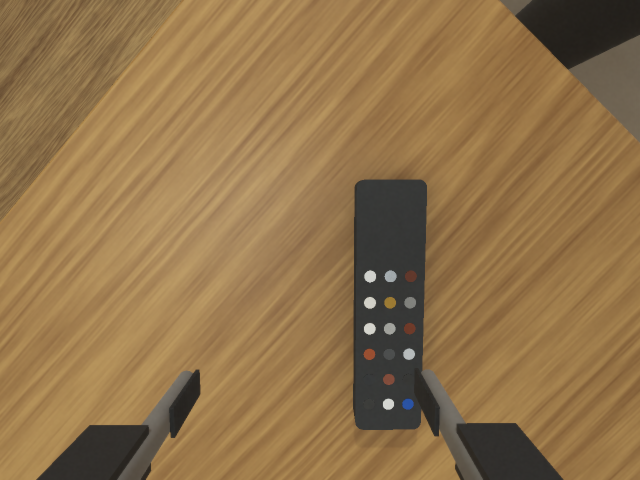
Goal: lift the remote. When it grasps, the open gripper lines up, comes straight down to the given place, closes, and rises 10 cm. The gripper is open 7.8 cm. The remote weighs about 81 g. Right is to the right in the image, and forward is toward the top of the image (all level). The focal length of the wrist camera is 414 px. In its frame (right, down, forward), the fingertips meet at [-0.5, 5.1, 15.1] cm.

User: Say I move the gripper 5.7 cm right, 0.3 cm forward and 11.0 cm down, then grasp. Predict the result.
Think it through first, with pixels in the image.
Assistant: Open fingertips: [341, 296] and [465, 295]
Their height above the table: 0.4 cm
Way in: clear.
The fingers overlap it by 1.3 cm from their tips.
Width at the pads: 4.0 cm
Once gripped, the pads press on it head-on.
Weight: about 81 g
Center of mass: [387, 305], 0.4 cm horizontally from the middle of where it's gripped
The pads can hold that.
Answer: It's held firmly, and lifts cleanly.

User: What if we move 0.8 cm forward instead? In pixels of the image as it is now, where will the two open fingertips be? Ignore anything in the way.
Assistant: [199, 359] and [414, 358]

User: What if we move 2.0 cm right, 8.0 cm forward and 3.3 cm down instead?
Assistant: [264, 164] and [449, 163]
